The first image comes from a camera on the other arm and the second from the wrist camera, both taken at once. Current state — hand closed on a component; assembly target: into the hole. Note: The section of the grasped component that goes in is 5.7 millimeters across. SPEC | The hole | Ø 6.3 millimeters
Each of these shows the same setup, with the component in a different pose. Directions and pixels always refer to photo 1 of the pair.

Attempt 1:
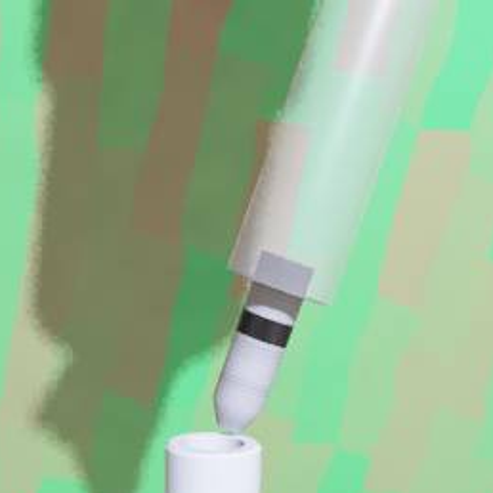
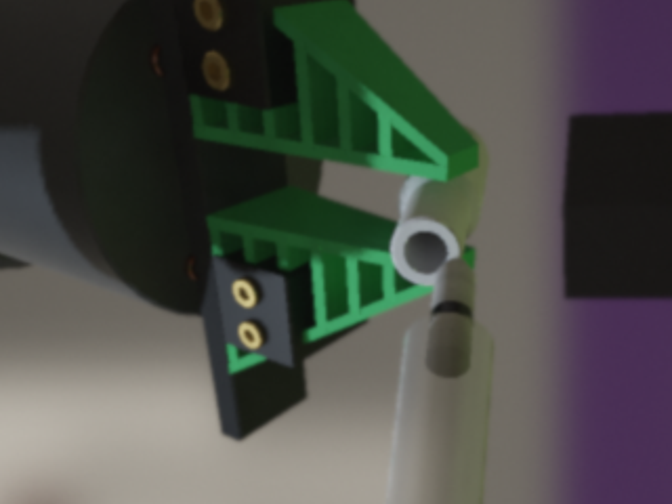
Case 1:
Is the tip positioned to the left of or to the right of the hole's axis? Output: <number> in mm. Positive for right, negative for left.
1.7
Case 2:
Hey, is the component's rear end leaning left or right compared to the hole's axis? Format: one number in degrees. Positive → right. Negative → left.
17.6
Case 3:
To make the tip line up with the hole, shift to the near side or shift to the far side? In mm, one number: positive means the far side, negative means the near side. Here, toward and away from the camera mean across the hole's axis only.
-4.2
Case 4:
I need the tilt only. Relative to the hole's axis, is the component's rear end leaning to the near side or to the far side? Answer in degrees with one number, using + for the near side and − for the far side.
-0.1

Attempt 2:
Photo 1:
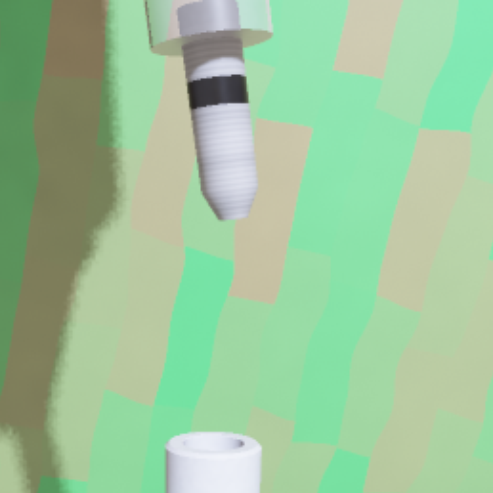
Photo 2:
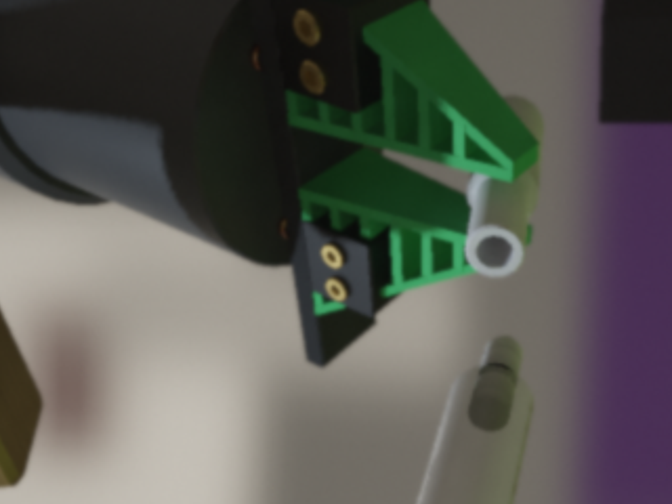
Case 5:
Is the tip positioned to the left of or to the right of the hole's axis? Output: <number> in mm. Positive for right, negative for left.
1.5
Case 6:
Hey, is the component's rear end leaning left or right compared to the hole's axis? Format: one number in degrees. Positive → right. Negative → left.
-8.9
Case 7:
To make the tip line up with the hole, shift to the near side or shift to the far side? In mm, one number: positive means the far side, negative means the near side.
-3.3
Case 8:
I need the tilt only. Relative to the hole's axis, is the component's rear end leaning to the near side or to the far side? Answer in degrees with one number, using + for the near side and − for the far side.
3.3

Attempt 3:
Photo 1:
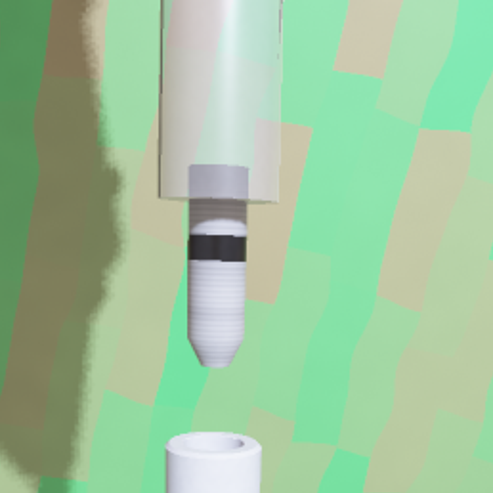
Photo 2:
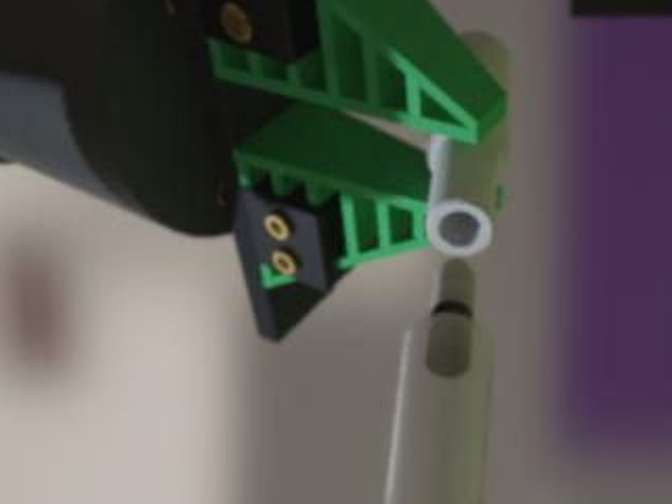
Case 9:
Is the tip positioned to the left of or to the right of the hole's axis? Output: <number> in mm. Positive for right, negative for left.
0.0
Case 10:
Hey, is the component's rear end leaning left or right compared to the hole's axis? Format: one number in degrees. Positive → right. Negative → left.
0.0
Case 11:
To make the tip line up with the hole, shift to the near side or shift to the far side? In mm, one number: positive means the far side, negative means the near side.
0.0
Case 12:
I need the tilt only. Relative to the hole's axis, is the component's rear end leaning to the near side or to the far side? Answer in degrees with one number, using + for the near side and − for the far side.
0.0
